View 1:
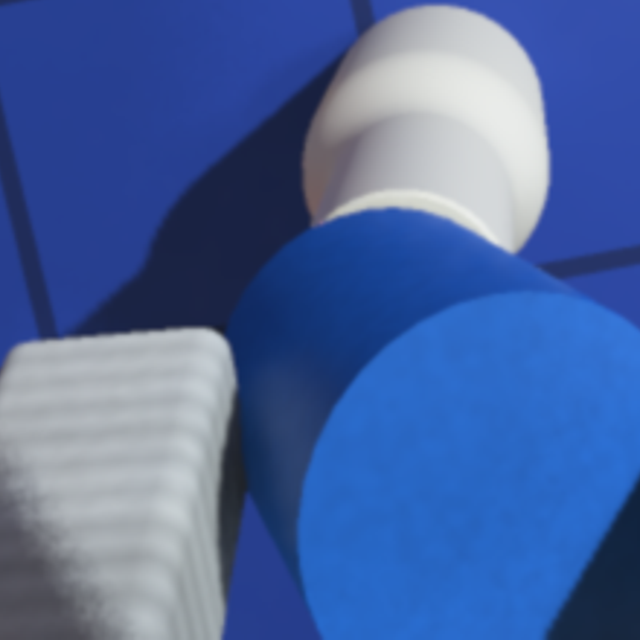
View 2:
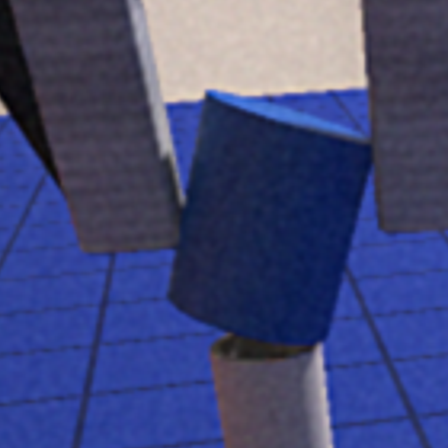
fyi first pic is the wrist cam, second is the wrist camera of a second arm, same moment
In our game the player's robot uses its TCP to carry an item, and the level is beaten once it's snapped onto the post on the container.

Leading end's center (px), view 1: (381, 371)
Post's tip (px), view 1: (402, 300)
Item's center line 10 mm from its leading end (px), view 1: (440, 434)
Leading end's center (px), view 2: (248, 317)
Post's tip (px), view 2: (264, 342)
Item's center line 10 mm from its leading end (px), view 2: (270, 216)
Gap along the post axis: 3 mm
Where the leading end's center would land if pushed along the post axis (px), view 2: (253, 350)
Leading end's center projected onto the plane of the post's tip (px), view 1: (386, 345)
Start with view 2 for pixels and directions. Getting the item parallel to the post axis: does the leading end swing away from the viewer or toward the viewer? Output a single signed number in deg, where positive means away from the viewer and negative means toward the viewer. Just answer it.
3
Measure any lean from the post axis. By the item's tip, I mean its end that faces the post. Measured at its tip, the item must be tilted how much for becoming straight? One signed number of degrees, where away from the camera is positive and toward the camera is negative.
+3°
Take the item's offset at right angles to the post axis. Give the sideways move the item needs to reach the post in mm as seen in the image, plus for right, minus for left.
+1 mm
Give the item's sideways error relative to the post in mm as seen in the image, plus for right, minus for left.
-1 mm
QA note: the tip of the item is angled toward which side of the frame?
Left
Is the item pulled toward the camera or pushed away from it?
pulled
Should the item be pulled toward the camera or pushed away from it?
pushed
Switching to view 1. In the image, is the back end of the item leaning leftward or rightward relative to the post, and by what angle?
Rightward, 18°
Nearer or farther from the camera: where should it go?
nearer
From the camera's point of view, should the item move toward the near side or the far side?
Toward the near side.
